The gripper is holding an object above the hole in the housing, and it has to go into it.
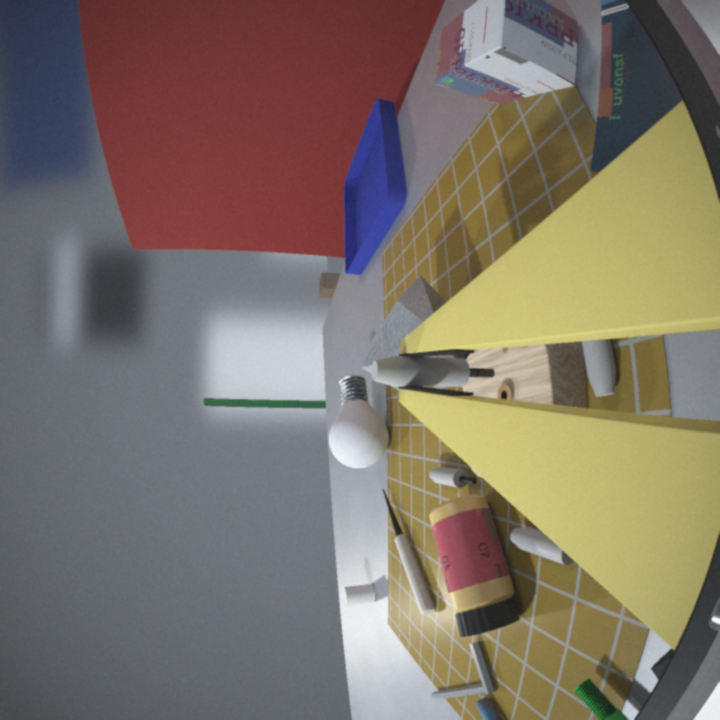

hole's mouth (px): [504, 395]
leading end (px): [493, 373]
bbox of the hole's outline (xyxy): [500, 390, 507, 401]
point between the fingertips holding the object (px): [406, 371]
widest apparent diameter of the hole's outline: 11 px
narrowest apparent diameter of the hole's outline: 7 px
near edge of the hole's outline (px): [507, 395]
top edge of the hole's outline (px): [504, 390]
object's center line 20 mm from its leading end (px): [448, 372]
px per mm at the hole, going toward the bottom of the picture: 2.6
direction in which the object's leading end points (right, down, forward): [0.97, 0.03, 0.26]
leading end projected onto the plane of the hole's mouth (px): [503, 373]
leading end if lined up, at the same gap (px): [493, 396]
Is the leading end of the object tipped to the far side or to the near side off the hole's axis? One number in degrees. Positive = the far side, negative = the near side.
0
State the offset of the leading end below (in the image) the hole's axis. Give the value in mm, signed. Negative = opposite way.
-9
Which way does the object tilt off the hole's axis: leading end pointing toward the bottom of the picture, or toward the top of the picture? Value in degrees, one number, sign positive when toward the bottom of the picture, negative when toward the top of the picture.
0
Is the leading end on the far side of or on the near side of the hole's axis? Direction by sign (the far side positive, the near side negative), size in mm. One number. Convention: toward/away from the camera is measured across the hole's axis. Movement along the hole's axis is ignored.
1
